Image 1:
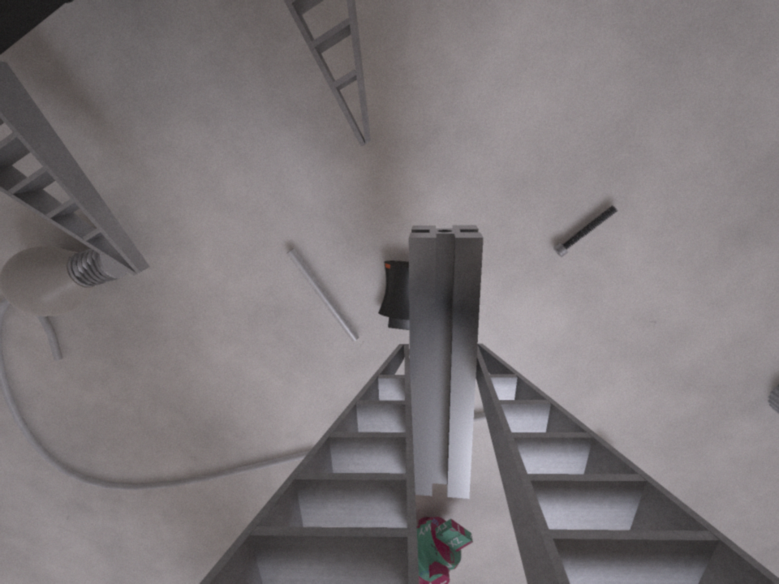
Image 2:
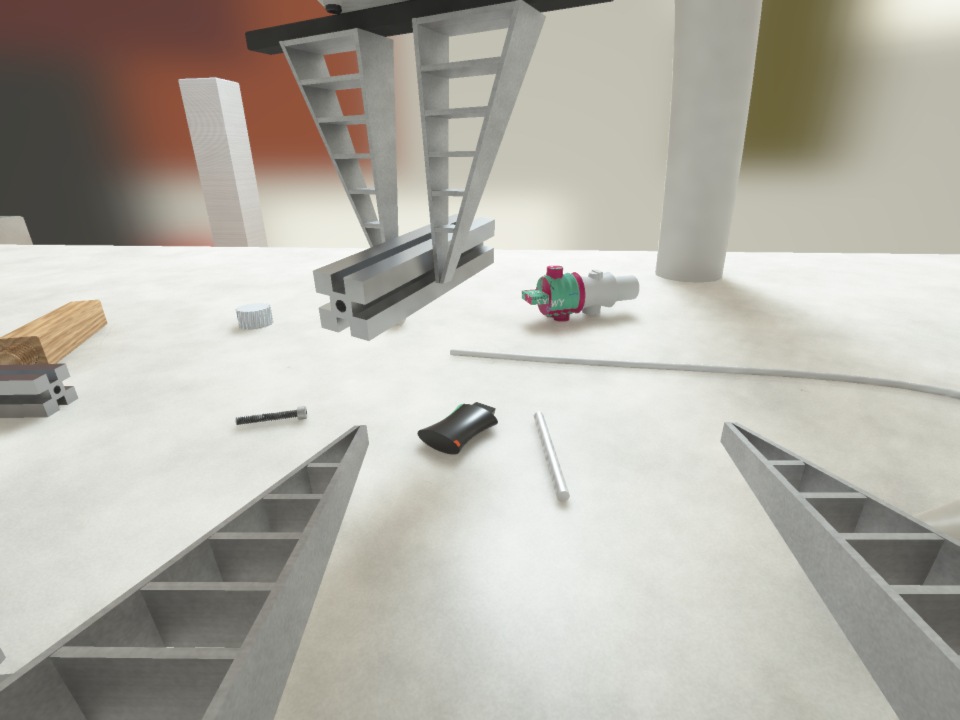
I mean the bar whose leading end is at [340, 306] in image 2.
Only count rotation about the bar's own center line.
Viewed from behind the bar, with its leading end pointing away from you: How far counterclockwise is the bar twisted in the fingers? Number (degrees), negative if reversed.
5
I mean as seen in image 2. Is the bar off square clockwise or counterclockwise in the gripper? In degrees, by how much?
5° clockwise
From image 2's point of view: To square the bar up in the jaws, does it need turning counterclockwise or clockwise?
Counterclockwise
